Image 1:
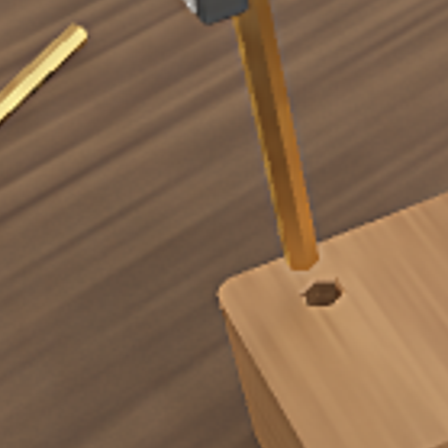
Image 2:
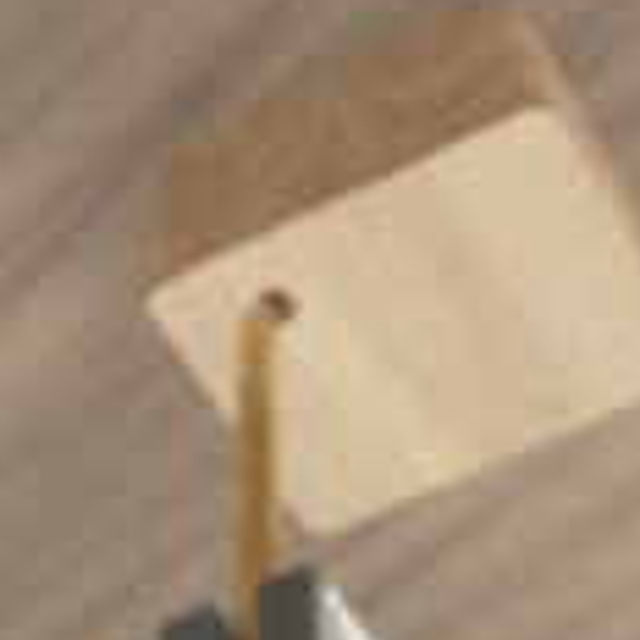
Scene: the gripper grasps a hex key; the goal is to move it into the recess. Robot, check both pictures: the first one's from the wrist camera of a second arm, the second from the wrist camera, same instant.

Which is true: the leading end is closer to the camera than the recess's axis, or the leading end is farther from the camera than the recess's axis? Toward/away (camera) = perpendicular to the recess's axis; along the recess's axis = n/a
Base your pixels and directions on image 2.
closer
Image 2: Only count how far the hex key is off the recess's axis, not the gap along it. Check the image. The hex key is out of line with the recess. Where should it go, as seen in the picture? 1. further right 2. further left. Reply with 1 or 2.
1
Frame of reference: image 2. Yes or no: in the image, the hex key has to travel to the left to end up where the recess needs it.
No
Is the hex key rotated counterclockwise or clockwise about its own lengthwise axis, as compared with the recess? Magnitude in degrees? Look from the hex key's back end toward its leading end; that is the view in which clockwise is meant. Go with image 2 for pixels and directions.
Can't tell exactly from this view: somewhere between 21 degrees clockwise and 10 degrees counterclockwise. A closer look or another angle would help.
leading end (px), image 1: (302, 262)
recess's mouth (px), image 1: (321, 291)
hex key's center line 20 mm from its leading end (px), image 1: (275, 128)
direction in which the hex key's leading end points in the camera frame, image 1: [0.13, 0.70, 0.70]
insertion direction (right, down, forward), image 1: [0.13, 0.70, 0.70]
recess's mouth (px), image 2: (275, 309)
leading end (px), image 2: (256, 319)
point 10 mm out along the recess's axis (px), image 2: (276, 370)
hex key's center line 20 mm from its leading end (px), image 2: (257, 454)
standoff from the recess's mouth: 0.37 cm
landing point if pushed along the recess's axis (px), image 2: (256, 298)
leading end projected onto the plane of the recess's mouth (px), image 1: (307, 284)
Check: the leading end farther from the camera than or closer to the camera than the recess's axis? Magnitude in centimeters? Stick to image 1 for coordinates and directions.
0.18 cm farther
